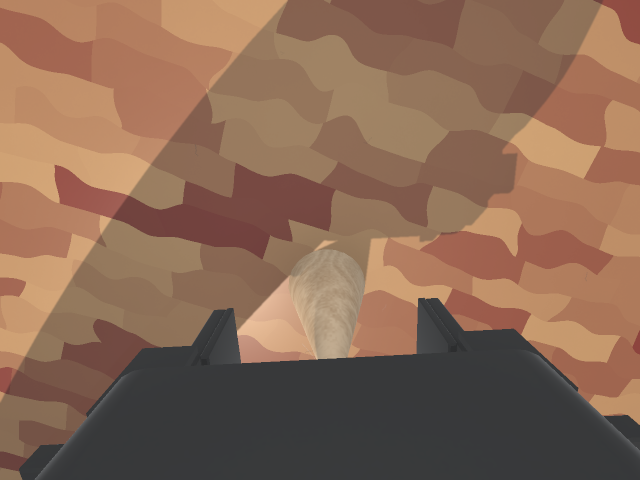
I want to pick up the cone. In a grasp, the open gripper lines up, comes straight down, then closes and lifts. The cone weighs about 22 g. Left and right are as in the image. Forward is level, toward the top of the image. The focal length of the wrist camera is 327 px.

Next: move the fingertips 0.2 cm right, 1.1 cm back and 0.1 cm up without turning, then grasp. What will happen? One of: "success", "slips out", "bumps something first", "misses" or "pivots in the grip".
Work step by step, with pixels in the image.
Open fingertips: (244, 368) and (419, 358)
Their height above the table: 6.3 cm
Way in: clear.
The fingers overlap it by 0.5 cm from their tips.
Width at the pads: 0.9 cm
Once gripped, the pads press on it about 15° from head-on.
Weight: about 22 g
Center of mass: (328, 303), 0.0 cm horizontally from the middle of where it's gripped
The pads can hold that.
Answer: success

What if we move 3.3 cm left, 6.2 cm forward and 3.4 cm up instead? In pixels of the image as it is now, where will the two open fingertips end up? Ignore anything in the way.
(10, 156) and (325, 138)

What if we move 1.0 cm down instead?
(244, 323) and (408, 314)

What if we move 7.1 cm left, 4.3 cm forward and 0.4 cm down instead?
(11, 215) and (204, 204)

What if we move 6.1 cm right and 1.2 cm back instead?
(411, 367) and (584, 358)

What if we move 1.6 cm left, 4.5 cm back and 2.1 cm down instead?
(220, 399) and (359, 392)

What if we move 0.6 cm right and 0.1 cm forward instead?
(256, 335) and (435, 325)
